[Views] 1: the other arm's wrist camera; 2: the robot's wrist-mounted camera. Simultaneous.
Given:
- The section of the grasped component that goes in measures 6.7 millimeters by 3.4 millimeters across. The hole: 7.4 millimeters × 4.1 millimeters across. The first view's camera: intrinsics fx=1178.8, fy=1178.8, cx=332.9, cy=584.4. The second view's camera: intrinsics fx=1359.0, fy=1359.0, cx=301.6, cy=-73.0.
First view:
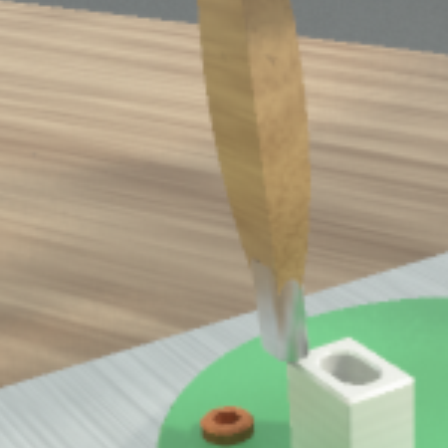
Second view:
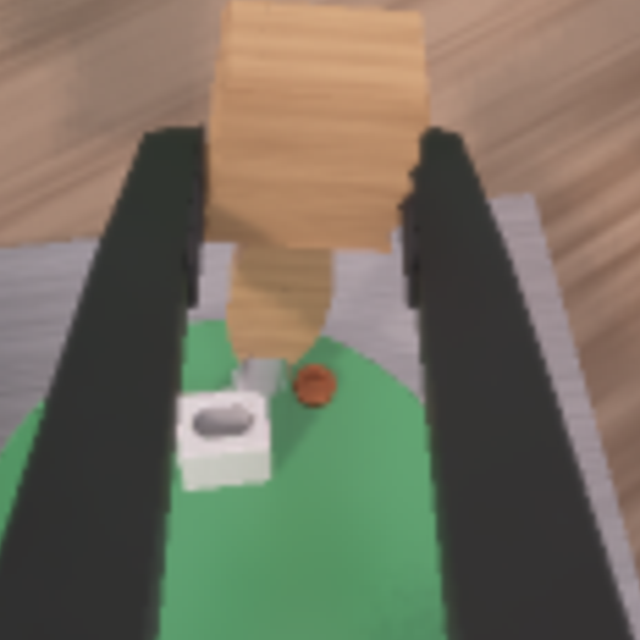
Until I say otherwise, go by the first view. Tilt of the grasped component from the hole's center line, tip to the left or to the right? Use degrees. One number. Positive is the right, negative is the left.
4
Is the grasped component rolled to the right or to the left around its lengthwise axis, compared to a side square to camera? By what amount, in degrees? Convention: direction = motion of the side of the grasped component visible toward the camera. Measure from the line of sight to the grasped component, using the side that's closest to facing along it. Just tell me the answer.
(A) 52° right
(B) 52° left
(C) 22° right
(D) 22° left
C
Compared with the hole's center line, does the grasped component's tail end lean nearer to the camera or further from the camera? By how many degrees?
6° further
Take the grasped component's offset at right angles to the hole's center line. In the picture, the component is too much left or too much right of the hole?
Too much left
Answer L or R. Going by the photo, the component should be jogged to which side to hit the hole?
R
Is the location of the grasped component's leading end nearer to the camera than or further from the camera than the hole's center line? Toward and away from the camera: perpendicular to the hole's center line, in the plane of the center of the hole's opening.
further
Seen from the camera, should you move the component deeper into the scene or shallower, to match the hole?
Shallower
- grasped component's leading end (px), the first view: [285, 350]
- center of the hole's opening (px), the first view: [349, 366]
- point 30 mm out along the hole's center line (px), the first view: [340, 34]
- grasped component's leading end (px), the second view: [260, 381]
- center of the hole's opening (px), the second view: [222, 420]
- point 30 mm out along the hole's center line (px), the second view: [211, 301]
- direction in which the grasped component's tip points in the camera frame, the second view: [-0.11, 0.69, 0.71]
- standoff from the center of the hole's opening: 0.9 mm
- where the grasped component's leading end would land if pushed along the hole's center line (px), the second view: [260, 384]
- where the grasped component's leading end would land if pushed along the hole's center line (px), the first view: [286, 358]
